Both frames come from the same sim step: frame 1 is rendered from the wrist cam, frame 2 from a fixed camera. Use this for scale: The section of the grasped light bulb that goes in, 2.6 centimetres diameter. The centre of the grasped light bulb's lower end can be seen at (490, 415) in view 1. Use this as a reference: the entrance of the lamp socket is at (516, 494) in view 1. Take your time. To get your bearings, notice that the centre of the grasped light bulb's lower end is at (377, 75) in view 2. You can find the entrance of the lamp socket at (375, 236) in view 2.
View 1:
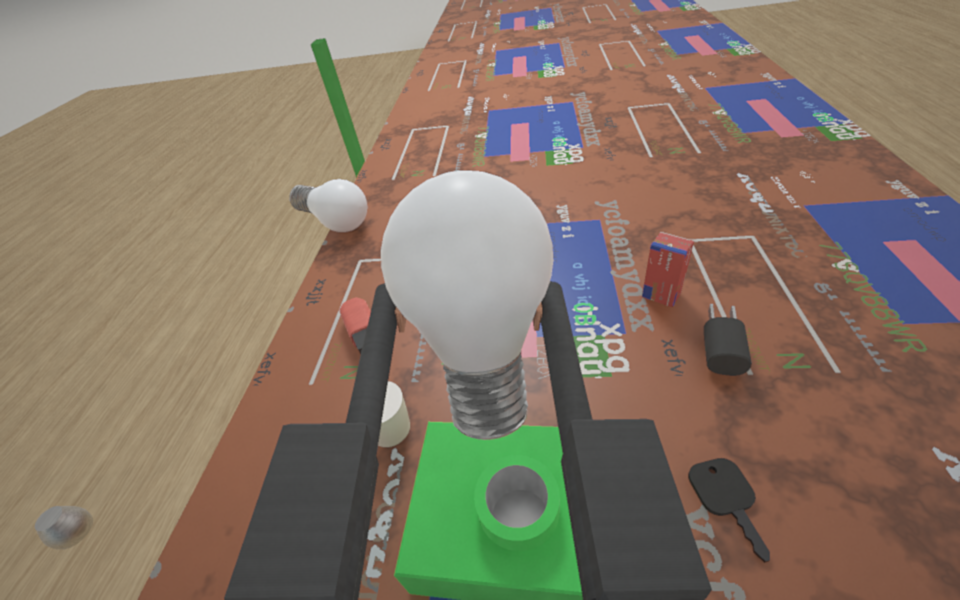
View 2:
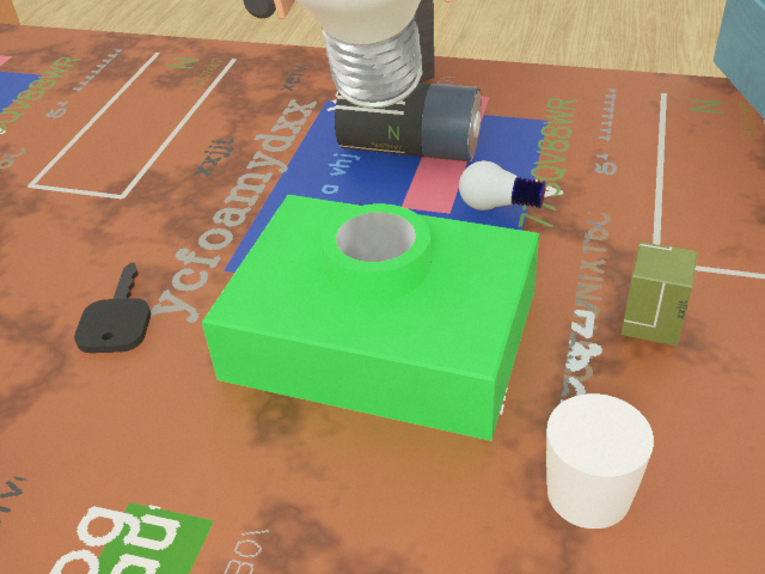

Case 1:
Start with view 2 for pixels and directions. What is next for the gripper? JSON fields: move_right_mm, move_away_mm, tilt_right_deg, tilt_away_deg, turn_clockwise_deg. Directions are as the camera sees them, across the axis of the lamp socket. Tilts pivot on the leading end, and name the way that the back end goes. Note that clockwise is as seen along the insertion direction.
{"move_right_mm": -4.1, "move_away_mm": 2.5, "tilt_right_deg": 4, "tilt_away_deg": 20, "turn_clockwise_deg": 0}
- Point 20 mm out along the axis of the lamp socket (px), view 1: (513, 473)
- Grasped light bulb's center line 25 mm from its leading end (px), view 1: (481, 351)
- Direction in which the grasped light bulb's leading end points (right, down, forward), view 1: [0.13, 0.91, 0.40]
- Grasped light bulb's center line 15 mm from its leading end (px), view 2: (371, 37)
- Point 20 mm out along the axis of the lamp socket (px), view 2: (371, 187)
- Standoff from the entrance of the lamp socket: 60.5 mm
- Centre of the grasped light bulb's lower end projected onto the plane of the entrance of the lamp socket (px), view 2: (388, 240)
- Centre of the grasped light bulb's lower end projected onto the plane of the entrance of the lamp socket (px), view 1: (505, 492)

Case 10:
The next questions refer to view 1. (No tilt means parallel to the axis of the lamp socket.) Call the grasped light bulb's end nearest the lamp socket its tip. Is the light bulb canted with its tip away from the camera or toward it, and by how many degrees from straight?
Tip toward the camera, 20°

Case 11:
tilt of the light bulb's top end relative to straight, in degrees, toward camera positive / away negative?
-20°
